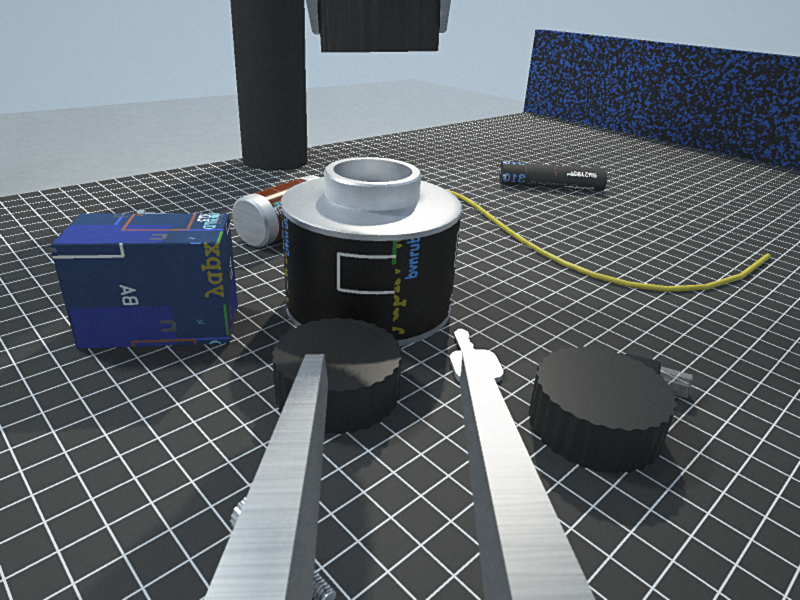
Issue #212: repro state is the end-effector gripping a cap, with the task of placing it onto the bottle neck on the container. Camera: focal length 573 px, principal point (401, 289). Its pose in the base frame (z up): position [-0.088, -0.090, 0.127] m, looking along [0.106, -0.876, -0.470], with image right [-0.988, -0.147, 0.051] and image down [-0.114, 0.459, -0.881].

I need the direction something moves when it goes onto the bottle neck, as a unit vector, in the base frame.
[0.00, 0.00, -1.00]

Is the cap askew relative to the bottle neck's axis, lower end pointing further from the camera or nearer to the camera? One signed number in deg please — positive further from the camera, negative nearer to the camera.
-6

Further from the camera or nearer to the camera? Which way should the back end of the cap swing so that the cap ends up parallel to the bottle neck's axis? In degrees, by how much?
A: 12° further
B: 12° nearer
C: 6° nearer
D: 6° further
C

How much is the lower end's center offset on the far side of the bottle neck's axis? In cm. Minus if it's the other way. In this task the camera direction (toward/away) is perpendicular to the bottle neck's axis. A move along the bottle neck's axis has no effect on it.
0.47

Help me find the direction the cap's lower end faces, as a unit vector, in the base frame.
[-0.08, 0.09, -0.99]

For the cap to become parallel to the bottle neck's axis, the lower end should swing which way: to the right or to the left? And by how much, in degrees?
left, 3°

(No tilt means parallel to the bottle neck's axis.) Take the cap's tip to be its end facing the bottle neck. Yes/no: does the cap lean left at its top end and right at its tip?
yes

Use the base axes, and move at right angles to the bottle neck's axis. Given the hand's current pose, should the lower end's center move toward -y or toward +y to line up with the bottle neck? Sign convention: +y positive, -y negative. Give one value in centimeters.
0.50

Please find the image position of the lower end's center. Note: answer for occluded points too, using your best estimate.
(380, 51)

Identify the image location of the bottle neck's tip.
(373, 169)

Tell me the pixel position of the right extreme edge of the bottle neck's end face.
(419, 171)

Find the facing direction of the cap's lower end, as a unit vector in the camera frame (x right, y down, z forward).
[0.01, 0.92, 0.38]

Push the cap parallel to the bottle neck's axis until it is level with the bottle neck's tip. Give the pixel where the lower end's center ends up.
(376, 167)

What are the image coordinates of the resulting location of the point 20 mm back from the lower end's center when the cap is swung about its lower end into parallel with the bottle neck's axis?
(381, 8)
